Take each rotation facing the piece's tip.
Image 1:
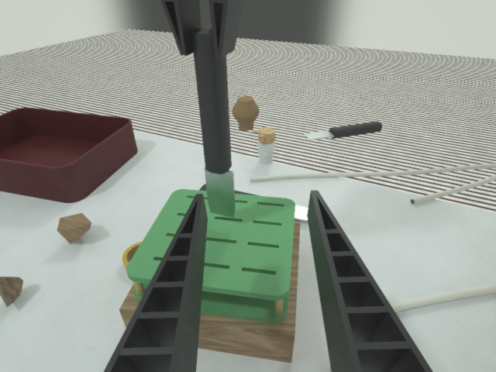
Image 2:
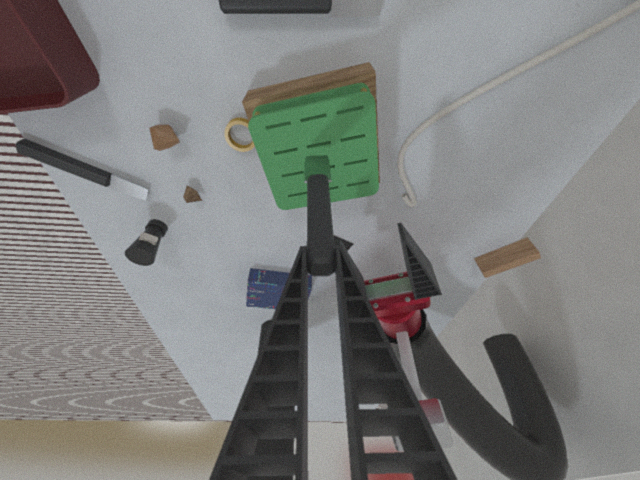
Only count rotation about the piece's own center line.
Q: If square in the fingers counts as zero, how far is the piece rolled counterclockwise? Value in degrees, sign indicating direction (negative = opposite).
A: 0

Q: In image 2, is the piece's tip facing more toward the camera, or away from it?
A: away
